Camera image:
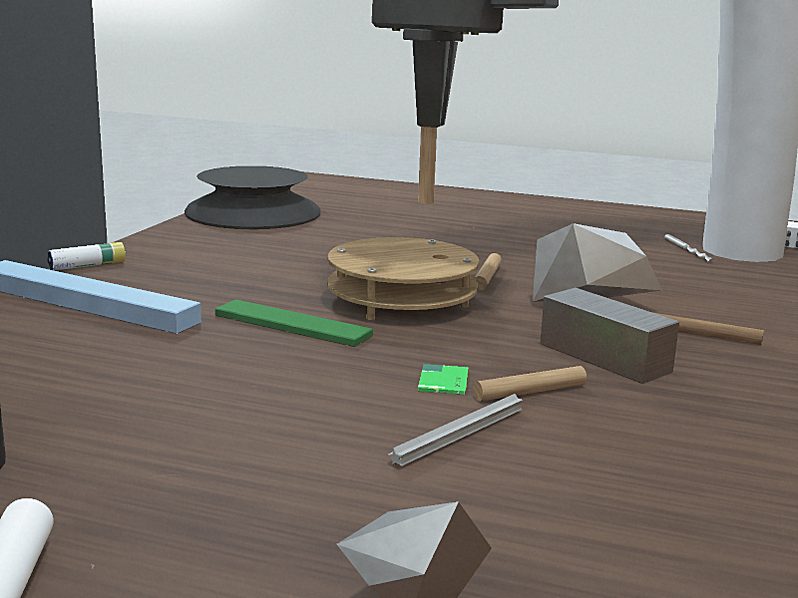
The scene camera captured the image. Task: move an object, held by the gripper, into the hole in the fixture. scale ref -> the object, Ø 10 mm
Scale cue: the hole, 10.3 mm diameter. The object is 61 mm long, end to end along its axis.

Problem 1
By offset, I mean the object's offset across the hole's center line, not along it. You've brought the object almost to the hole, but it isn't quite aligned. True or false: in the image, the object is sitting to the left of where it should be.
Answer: True
